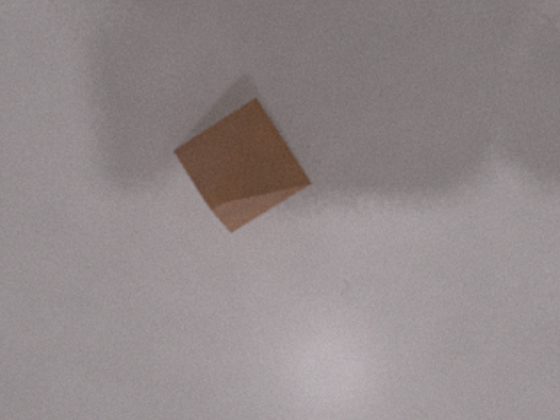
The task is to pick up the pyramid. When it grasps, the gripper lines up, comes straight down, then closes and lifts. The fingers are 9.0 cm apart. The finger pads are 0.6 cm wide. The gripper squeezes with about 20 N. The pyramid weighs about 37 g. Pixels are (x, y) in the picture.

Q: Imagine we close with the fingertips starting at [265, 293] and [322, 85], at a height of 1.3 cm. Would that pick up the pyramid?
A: No
